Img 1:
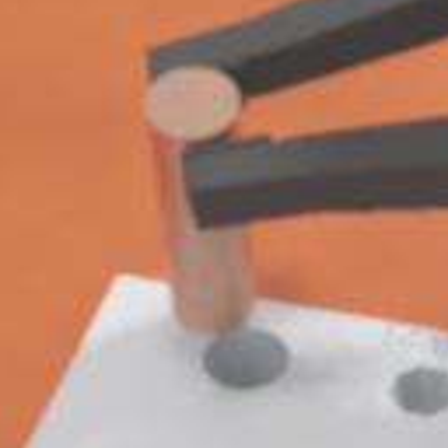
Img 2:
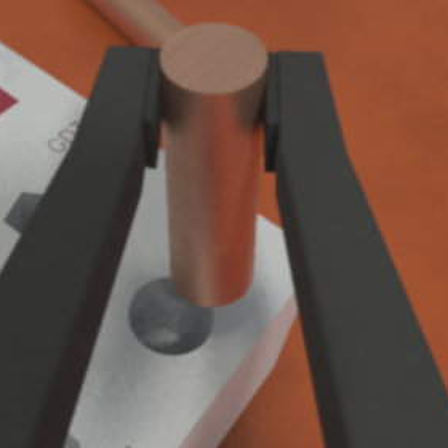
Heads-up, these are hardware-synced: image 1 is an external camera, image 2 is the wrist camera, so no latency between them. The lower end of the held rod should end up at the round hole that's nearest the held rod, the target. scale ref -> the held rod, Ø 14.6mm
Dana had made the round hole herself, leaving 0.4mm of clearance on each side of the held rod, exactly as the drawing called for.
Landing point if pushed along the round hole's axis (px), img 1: (218, 342)
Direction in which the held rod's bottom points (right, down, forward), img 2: [-0.02, 0.76, 0.64]
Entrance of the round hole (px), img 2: (171, 315)
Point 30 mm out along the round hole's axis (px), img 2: (197, 211)
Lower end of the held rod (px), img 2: (212, 270)
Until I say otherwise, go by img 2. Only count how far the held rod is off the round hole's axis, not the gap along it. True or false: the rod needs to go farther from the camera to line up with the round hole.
False
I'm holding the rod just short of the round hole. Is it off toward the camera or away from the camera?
It's off away from the camera.
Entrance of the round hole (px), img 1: (246, 358)
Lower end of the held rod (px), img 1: (213, 302)
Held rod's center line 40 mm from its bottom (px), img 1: (196, 144)
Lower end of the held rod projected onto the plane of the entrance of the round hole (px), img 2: (203, 300)
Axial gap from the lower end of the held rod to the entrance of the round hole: 9.6 mm
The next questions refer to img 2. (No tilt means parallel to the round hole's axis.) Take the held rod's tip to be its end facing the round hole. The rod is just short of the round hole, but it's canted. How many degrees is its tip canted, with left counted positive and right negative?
-9.1°
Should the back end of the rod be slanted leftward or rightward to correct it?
It should be slanted rightward.
